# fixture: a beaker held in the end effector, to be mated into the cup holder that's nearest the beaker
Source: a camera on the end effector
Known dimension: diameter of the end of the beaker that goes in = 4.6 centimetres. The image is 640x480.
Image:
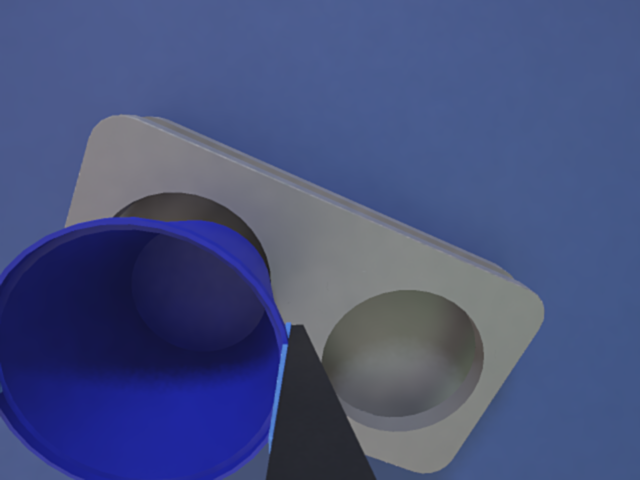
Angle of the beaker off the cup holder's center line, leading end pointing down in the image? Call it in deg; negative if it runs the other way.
3

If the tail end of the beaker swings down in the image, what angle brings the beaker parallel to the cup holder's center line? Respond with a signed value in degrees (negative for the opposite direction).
3

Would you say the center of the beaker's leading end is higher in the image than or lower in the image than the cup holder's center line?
lower

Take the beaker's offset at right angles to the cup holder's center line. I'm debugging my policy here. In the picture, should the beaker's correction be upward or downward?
Upward

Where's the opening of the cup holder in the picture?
(182,279)

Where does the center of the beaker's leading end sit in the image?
(200,289)

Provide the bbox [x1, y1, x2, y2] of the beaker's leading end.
[130, 220, 270, 352]

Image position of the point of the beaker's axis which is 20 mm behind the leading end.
(180,315)

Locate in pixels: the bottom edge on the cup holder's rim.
(190,356)

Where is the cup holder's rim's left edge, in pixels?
(93,280)

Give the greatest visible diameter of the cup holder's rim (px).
181

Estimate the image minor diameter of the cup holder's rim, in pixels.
160

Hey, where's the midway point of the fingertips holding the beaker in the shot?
(156,346)

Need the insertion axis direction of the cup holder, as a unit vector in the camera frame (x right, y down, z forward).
[-0.02, -0.28, 0.96]

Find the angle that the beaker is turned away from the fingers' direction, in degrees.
0

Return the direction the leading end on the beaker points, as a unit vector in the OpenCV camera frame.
[-0.02, -0.24, 0.97]

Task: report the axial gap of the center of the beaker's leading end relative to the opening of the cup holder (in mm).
2

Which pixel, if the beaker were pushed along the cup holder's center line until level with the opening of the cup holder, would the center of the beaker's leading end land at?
(202,286)

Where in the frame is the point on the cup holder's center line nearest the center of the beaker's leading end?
(180,282)
